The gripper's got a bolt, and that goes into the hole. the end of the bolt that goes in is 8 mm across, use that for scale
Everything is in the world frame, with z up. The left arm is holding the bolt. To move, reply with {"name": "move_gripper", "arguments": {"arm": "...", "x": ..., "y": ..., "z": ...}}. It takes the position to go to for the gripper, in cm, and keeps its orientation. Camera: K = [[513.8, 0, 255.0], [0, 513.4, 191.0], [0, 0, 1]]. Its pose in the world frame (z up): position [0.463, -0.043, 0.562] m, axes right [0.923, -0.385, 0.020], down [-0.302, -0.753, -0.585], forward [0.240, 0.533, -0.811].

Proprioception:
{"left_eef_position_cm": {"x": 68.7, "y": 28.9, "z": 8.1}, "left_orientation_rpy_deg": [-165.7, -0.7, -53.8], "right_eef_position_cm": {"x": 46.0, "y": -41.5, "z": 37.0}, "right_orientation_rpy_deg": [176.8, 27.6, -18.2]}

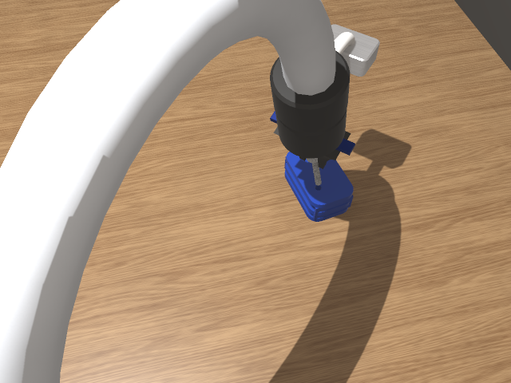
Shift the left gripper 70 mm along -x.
{"name": "move_gripper", "arguments": {"arm": "left", "x": 61.7, "y": 28.9, "z": 8.1}}

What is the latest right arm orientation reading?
[176.8, 27.6, -18.2]
